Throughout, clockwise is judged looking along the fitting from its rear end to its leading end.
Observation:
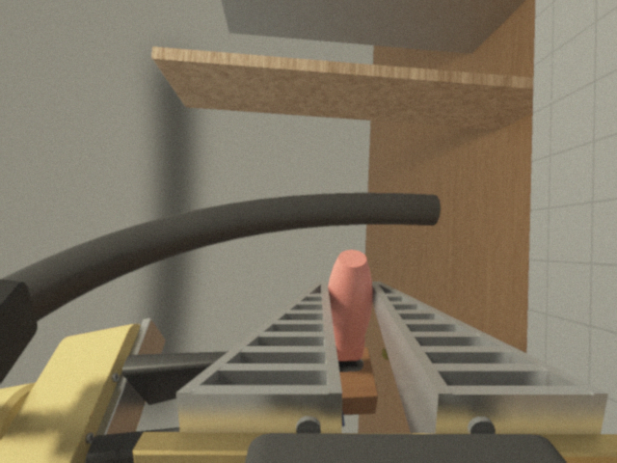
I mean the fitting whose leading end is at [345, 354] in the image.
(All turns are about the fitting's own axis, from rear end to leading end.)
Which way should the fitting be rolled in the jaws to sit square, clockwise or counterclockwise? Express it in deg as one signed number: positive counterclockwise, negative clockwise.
-3.1
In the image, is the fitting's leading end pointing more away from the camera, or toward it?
Away
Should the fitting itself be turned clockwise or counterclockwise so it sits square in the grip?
Clockwise
